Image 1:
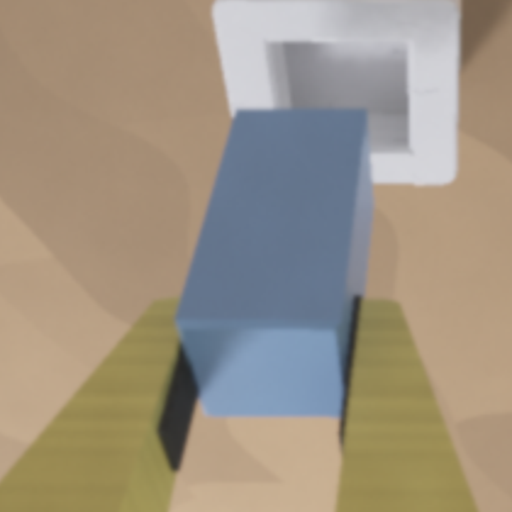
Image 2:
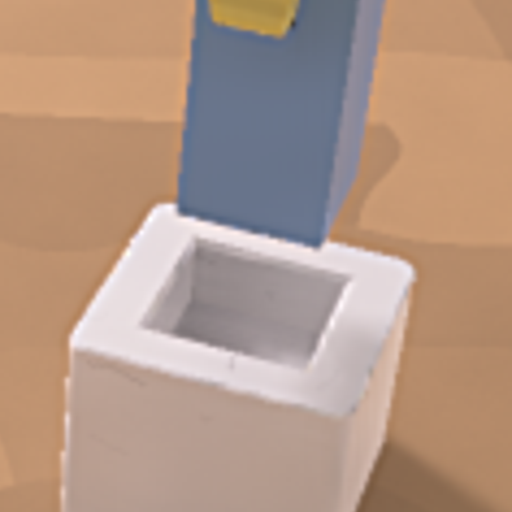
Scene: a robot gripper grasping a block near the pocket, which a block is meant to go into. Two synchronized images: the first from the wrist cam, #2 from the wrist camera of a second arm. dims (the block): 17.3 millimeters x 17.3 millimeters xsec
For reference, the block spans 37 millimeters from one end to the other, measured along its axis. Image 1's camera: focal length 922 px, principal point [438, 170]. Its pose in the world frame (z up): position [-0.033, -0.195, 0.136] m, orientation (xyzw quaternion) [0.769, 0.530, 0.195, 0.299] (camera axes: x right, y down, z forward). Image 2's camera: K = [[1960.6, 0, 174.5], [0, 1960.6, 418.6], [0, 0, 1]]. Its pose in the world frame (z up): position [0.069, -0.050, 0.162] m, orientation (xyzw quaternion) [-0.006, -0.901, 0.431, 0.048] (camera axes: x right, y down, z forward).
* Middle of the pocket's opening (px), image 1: [342, 99]
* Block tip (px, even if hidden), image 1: [308, 154]
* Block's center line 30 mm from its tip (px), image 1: [276, 326]
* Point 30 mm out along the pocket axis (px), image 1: [320, 246]
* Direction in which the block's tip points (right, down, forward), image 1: [0.02, -0.67, 0.75]
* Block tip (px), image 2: [267, 198]
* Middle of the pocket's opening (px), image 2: [249, 301]
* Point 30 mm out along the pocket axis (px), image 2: [277, 79]
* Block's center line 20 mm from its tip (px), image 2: [287, 45]
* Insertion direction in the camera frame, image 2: [-0.08, 0.78, 0.62]
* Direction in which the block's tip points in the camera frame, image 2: [-0.08, 0.78, 0.62]
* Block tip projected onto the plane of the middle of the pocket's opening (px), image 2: [256, 285]
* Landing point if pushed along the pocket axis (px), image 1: [318, 100]
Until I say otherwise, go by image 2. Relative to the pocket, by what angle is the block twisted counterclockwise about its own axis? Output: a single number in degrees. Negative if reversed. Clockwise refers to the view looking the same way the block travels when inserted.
+1
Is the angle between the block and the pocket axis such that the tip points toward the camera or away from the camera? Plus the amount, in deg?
0°
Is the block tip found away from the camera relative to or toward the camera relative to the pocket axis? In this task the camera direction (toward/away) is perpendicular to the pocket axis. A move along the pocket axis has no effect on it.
Away
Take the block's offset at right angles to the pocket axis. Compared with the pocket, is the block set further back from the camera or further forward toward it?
Further back
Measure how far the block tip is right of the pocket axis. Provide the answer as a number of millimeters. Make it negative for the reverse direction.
+0.6
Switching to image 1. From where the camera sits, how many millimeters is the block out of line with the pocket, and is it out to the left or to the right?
3.5 mm, to the left
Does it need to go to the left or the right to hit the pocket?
right
